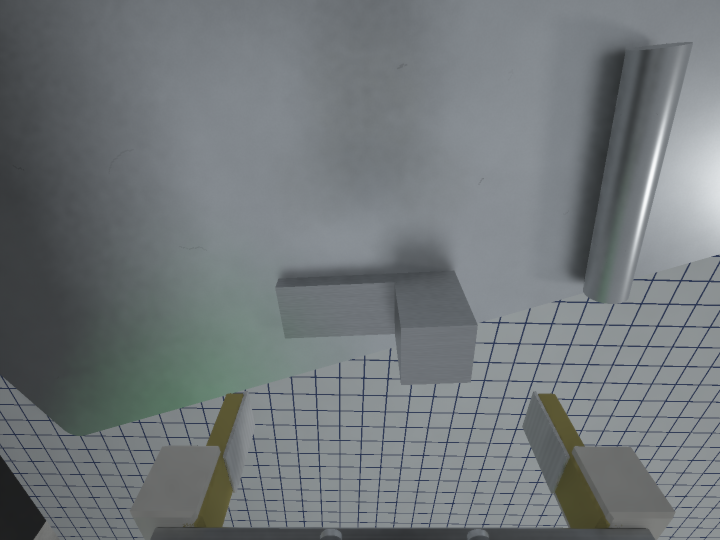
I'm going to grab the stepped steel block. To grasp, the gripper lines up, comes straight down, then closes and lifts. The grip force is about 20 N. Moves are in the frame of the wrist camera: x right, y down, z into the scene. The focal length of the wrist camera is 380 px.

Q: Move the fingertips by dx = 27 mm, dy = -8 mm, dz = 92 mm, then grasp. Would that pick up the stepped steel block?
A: Yes
